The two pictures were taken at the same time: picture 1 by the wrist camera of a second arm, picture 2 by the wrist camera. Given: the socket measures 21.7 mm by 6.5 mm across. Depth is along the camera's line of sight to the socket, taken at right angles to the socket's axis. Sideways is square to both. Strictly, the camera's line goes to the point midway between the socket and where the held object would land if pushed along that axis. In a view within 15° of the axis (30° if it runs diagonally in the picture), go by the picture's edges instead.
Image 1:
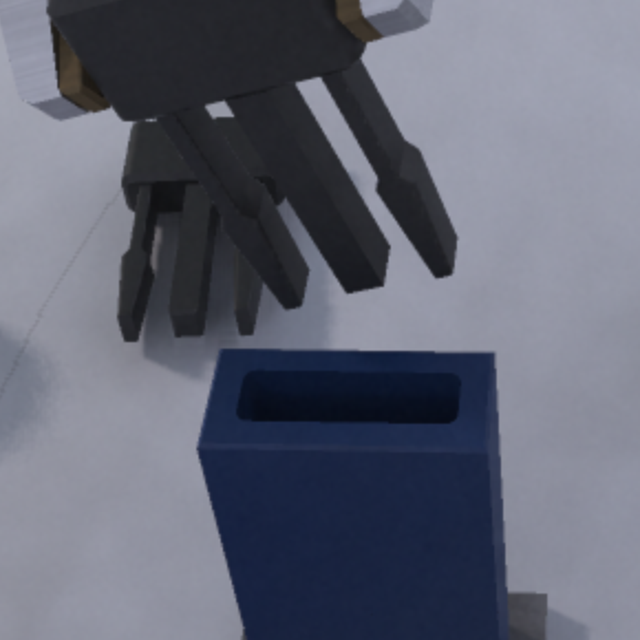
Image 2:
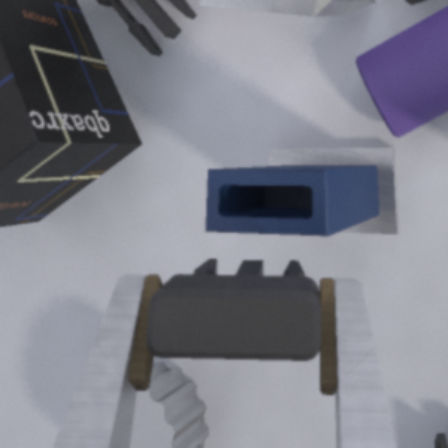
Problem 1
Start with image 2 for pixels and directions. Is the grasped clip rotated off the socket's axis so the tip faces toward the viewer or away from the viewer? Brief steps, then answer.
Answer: Tip at [253, 275]
30 mm back along its center line: [240, 306]
If it were straight, that would be at [182, 306]
The difference has a component of 52.7 px toward the viewer
At about 5.71 px/mm, that's 52.7 / 5.71 = 9.2 mm
Its tail end leans asin(9.2 / 30) = 18° that way, so its tip points away from the viewer
Answer: away

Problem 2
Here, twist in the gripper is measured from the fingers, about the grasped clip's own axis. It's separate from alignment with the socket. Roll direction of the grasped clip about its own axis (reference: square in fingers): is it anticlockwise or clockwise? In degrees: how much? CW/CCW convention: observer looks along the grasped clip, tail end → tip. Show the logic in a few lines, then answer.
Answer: Across its tip, its midline runs from [206, 274] to [299, 276]
Square in the fingers, that would run from [206, 274] to [299, 276]
So it's rolled about 0°
Answer: 0°

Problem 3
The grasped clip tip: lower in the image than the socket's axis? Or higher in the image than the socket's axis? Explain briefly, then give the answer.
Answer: Tip at [253, 275], socket at [264, 201]
Gap along the axis ≈ 3.5 mm
Pushed straight in, it lands at [259, 272]
Its miss has a component of 66.2 px toward the bottom of the picture
Scale that way ≈ 5.23 px/mm
Offset = 66.2 / 5.23 = 12.7 mm
Answer: lower
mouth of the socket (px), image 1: [349, 396]
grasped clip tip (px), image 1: [370, 273]
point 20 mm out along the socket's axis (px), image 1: [327, 253]
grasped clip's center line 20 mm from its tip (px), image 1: [285, 133]
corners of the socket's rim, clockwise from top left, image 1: [244, 369], [461, 373], [457, 424], [234, 420]
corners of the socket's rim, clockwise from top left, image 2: [219, 184], [312, 185], [313, 219], [217, 216]
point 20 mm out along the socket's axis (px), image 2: [225, 208]
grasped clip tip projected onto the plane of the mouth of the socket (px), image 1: [373, 296]
